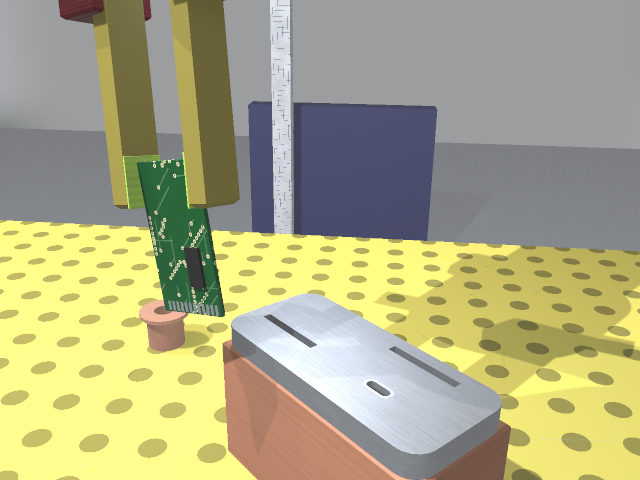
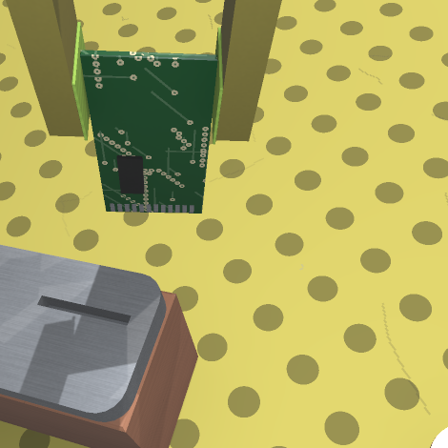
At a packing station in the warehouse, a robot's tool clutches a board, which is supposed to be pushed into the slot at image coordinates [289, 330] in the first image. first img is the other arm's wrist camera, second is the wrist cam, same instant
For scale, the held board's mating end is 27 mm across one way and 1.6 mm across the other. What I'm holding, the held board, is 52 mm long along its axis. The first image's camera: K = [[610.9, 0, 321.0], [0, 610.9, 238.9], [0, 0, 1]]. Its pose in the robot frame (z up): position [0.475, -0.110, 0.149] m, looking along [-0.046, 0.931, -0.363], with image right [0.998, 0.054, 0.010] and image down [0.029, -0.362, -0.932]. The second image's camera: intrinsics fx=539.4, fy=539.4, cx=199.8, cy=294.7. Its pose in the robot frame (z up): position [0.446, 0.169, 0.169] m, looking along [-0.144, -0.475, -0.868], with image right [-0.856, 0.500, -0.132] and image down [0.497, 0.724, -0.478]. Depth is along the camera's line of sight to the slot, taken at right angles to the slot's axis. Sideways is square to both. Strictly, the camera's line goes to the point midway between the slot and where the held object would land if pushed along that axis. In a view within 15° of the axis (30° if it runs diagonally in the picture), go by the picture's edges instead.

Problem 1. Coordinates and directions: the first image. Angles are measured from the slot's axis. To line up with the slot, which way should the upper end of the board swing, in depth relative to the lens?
Toward the lens
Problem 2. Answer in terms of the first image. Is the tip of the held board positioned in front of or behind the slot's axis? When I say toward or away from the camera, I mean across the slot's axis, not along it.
In front
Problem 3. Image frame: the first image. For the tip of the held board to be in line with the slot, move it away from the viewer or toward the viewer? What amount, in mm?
4 mm away
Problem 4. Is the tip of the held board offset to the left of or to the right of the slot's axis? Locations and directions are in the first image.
Left
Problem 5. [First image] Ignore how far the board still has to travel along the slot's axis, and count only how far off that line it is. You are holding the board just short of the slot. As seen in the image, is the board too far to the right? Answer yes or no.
No
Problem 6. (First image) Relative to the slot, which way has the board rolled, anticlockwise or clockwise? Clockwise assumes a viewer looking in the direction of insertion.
Anticlockwise
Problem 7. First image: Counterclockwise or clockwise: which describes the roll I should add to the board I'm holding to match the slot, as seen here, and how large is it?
Clockwise, 18°.
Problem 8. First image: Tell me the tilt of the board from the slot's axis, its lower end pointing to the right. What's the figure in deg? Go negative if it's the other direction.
7
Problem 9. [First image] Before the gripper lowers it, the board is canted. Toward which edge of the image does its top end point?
Left
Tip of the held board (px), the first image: [194, 313]
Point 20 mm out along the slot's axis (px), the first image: [288, 279]
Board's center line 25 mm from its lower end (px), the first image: [181, 242]
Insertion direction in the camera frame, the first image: [-0.01, 0.93, 0.36]
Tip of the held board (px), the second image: [154, 210]
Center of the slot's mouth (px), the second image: [83, 310]
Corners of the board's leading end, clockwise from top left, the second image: [106, 207], [201, 209], [201, 213], [106, 212]
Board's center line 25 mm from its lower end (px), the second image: [152, 150]
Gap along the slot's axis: 11 mm
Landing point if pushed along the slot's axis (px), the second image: [161, 233]
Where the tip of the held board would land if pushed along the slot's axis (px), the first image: [196, 341]
